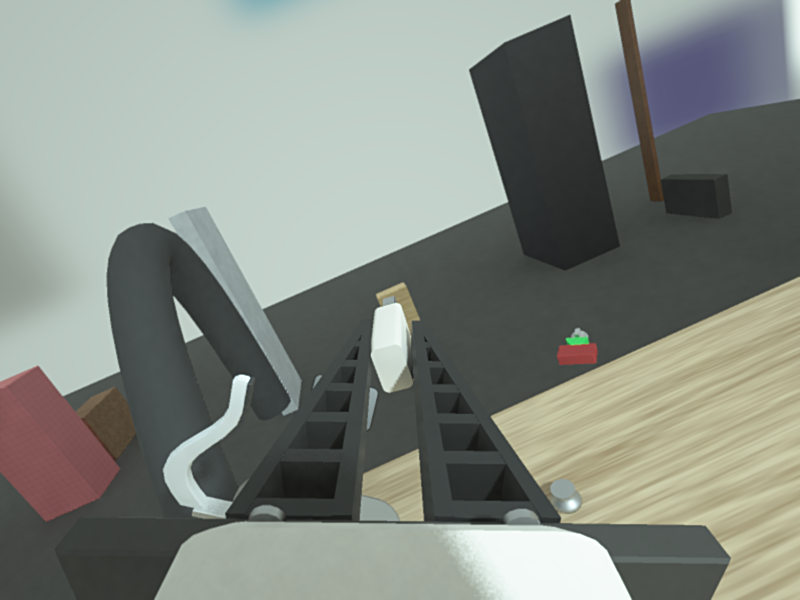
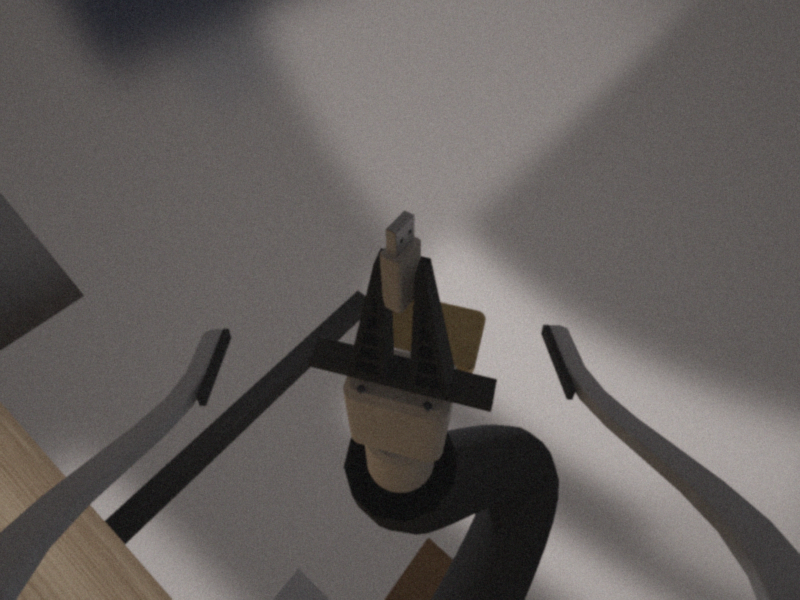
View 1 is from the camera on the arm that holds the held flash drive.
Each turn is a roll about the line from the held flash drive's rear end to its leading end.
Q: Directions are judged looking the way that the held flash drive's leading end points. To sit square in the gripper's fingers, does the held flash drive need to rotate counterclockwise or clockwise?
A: clockwise
